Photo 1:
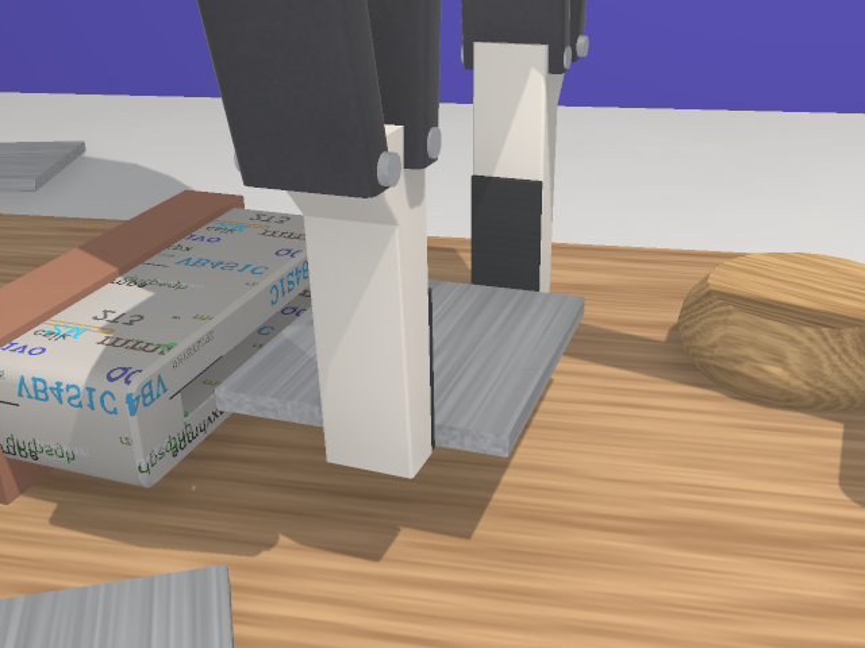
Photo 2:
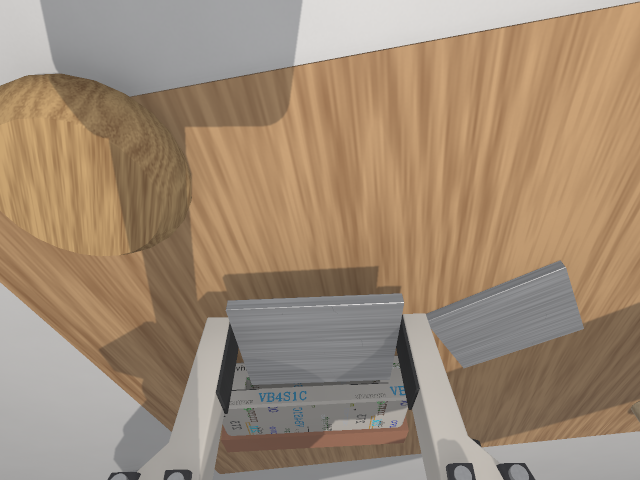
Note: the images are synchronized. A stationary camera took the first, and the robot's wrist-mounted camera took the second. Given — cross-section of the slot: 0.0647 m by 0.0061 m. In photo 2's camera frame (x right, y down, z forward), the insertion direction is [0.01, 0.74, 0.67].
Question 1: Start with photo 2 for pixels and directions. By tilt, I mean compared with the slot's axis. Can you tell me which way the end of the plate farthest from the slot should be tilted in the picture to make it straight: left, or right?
Right
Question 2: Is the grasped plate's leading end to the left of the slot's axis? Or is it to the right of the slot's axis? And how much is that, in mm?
3.7 mm right
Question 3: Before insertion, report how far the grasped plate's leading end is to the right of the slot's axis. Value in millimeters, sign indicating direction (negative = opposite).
3.7
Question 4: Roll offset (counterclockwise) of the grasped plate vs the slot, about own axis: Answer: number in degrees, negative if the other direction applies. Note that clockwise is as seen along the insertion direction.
-1
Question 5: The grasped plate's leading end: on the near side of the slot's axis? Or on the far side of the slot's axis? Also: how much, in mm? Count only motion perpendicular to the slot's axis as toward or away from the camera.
3.8 mm to the near side
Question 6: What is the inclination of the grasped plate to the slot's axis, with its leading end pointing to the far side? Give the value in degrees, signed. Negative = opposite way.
0
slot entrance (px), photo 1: (266, 335)
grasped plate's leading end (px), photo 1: (291, 331)
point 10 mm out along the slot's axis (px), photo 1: (307, 341)
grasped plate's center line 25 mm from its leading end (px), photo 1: (402, 346)
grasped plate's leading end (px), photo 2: (320, 378)
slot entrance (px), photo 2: (312, 379)
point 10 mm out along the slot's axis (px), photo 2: (312, 369)
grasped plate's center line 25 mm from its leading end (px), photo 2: (318, 348)
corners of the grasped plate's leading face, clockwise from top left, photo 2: (253, 376), (388, 371), (389, 379), (252, 385)
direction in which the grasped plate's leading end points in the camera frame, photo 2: [0.04, 0.74, 0.67]
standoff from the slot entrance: 8.5 mm
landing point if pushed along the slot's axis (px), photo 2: (320, 386)
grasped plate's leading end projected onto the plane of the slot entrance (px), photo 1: (256, 326)
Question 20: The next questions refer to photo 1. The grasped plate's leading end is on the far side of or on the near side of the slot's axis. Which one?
near side
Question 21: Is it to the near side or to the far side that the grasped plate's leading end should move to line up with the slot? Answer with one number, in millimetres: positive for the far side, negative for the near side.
5.1
